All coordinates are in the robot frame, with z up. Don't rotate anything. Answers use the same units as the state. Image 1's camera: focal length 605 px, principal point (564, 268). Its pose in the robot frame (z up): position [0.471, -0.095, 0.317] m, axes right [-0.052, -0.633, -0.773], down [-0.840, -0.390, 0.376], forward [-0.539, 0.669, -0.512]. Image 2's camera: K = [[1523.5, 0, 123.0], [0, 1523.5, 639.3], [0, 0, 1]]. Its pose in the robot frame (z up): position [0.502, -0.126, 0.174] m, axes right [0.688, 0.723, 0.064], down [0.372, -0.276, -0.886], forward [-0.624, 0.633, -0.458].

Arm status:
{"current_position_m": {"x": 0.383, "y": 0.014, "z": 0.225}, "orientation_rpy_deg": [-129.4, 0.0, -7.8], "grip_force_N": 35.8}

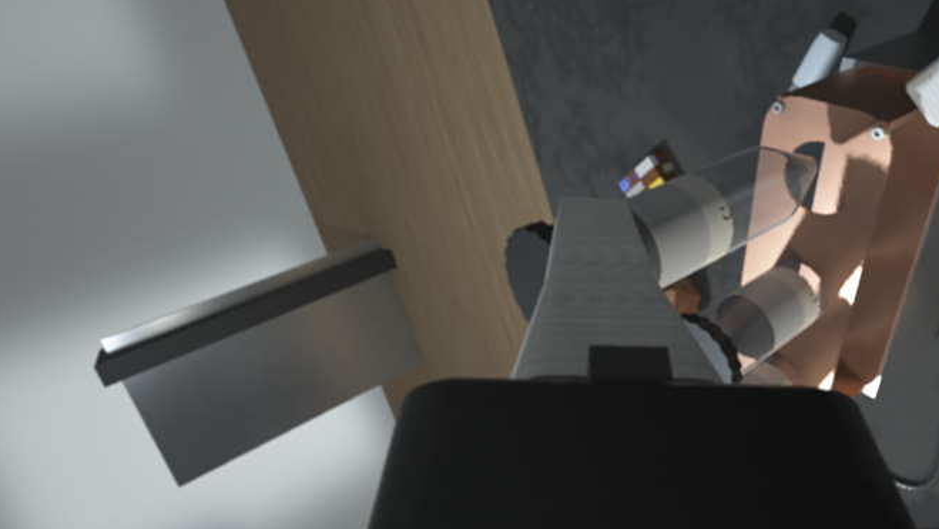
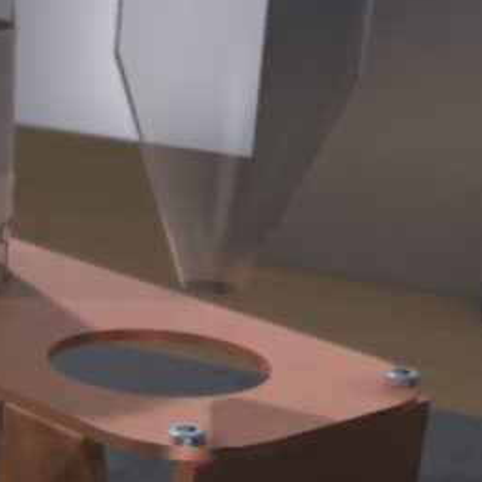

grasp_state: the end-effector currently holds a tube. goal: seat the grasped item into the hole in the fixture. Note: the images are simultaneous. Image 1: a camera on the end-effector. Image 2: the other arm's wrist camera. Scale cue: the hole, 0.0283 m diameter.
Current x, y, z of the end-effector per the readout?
{"x": 0.383, "y": 0.014, "z": 0.225}

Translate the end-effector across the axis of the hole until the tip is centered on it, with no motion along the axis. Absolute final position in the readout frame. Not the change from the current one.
{"x": 0.374, "y": 0.016, "z": 0.225}
